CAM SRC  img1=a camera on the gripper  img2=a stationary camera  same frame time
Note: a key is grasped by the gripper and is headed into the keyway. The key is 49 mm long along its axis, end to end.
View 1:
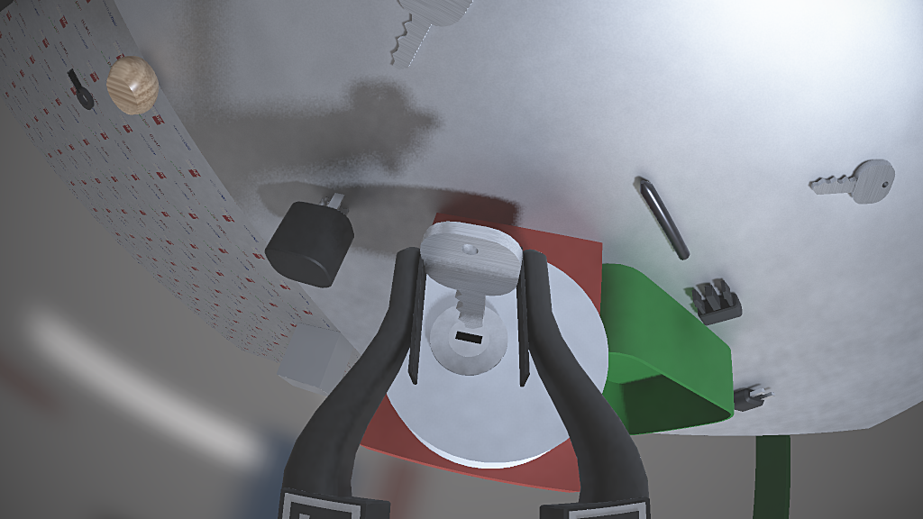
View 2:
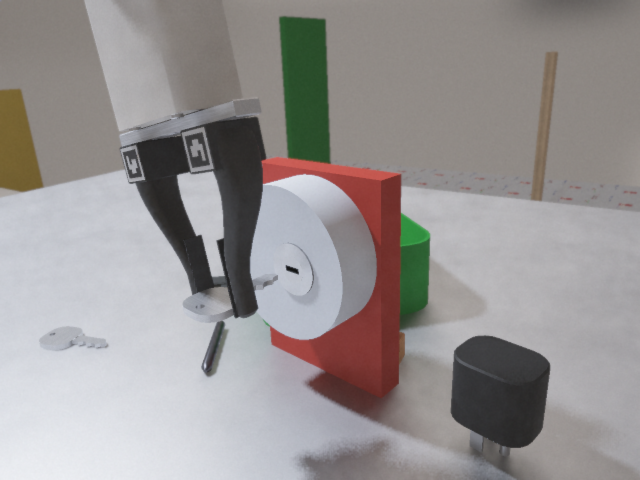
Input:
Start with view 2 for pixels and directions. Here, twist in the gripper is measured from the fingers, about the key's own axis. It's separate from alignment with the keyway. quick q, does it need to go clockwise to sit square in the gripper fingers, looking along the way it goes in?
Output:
no
